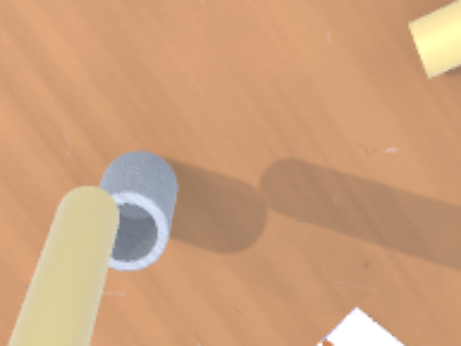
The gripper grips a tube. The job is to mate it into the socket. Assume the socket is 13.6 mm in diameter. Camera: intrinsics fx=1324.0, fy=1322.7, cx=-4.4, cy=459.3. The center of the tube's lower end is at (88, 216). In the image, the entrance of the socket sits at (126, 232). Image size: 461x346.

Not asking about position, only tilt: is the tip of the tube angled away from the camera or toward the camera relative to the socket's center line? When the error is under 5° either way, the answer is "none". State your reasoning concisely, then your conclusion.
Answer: Tip at (88, 216)
50 mm back along its center line: (56, 321)
If it were straight, that would be at (52, 318)
The difference has a component of 1.5 px away from the camera
At about 5.43 px/mm, that's 1.5 / 5.43 = 0.3 mm
Its rear end leans asin(0.3 / 50) = 0° that way
So: none
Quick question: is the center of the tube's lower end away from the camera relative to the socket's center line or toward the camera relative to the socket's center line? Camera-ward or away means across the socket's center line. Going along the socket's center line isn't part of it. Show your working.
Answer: Tip at (88, 216), socket at (126, 232)
Gap along the axis ≈ 25.4 mm
Pushed straight in, it lands at (102, 175)
Its miss has a component of 47.5 px toward the camera
Scale that way ≈ 4.41 px/mm
Offset = 47.5 / 4.41 = 10.8 mm
So: toward
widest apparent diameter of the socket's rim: 62 px
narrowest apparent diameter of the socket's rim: 58 px
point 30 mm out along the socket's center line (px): (112, 285)
